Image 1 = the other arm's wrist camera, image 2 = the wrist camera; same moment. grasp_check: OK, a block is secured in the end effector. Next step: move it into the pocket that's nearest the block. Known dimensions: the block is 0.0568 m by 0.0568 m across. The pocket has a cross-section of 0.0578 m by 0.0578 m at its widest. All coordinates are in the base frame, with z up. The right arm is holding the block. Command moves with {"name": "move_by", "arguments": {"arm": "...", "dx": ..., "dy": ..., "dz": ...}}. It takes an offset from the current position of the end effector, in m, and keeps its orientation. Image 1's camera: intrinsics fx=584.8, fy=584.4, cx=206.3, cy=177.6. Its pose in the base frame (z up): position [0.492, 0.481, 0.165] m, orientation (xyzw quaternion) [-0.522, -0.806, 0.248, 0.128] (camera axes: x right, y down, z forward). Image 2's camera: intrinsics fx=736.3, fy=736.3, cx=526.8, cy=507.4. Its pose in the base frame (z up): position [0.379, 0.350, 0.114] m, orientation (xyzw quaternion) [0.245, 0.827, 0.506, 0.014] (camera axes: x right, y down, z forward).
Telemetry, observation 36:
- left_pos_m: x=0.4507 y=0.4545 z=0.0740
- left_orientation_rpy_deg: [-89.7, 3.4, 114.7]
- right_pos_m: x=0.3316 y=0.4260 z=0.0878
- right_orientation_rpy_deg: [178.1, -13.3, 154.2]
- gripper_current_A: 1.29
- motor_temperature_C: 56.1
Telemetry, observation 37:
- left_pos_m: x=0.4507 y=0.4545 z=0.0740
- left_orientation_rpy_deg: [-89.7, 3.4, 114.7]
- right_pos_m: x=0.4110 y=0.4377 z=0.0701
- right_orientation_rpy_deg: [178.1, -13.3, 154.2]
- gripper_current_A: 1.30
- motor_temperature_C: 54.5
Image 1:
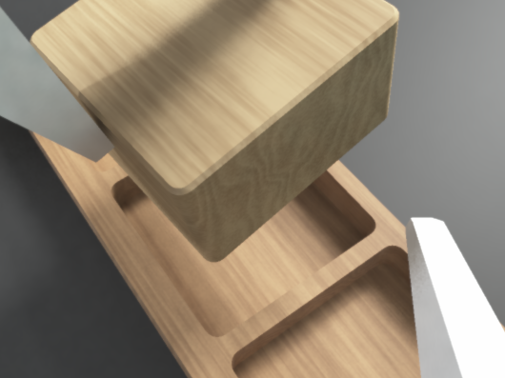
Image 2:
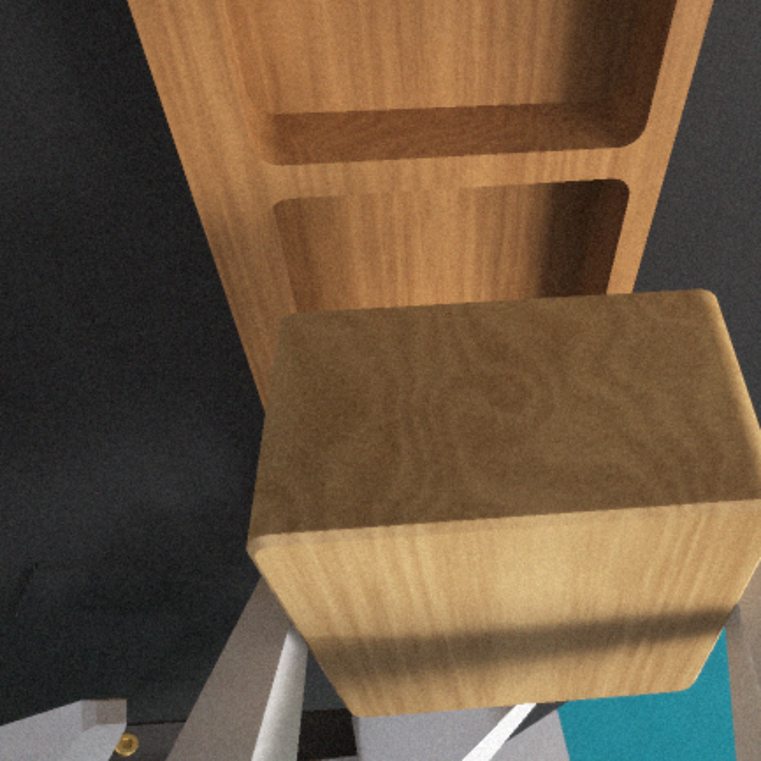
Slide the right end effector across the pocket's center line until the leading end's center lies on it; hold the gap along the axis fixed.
{"name": "move_by", "arguments": {"arm": "right", "dx": 0.0055, "dy": 0.0052, "dz": 0.0000}}

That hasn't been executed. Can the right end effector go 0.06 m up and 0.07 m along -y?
{"name": "move_by", "arguments": {"arm": "right", "dx": 0.0000, "dy": -0.0700, "dz": 0.0600}}
